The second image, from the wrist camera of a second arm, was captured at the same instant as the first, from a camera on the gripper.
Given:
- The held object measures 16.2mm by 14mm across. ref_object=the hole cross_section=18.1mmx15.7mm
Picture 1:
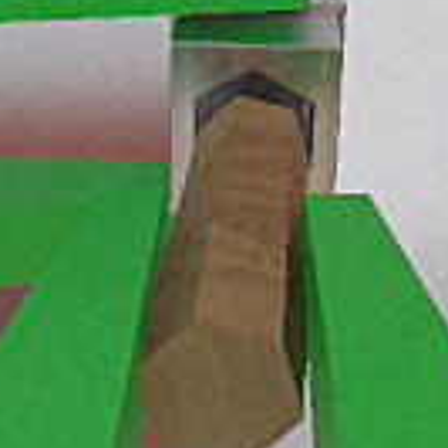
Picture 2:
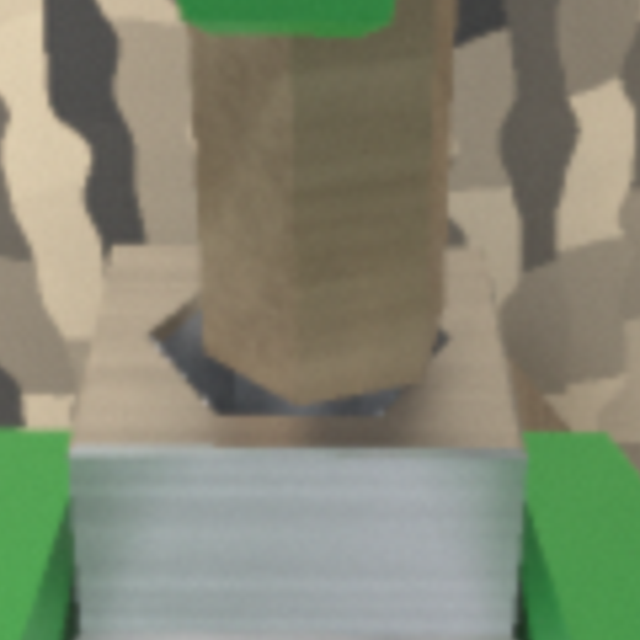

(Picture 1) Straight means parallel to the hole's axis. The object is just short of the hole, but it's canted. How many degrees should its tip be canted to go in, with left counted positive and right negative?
+2°

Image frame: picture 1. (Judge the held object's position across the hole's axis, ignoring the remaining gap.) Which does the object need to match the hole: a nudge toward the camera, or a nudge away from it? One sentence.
It needs a nudge toward the camera.

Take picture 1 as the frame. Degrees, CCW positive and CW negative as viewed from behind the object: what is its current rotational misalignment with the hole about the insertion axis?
17°
